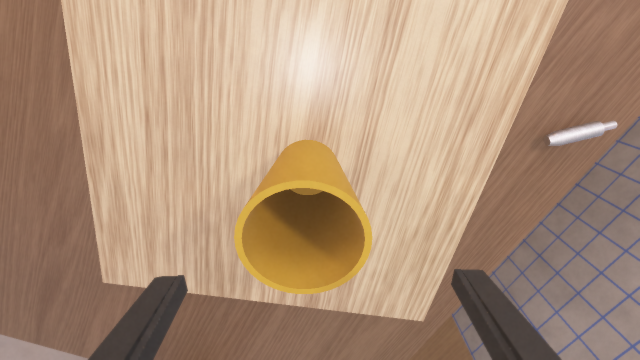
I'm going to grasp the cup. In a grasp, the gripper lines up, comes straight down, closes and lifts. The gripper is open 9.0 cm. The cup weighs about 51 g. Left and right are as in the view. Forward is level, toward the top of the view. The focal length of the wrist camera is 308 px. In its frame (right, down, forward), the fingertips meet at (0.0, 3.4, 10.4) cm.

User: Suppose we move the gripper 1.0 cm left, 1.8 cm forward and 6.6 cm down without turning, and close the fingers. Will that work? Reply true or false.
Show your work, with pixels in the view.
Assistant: Open fingertips: (208, 161) and (385, 158)
Their height above the table: 6.0 cm
Way in: clear.
The fingers overlap it by 2.8 cm from their tips.
They only catch its edge, so the first finger pushes it aside.
Answer: false

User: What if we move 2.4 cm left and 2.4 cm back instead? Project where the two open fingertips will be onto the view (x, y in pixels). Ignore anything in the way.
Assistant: (133, 332) and (376, 326)

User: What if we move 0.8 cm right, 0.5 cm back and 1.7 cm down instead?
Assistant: (225, 260) and (453, 255)

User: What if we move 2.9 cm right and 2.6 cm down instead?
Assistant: (279, 236) and (495, 232)

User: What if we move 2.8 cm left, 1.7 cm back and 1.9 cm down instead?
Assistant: (143, 281) and (359, 277)

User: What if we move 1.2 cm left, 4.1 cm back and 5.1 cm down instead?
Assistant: (214, 272) and (379, 268)

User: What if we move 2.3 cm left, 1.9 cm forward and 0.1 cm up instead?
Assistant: (99, 236) and (391, 230)
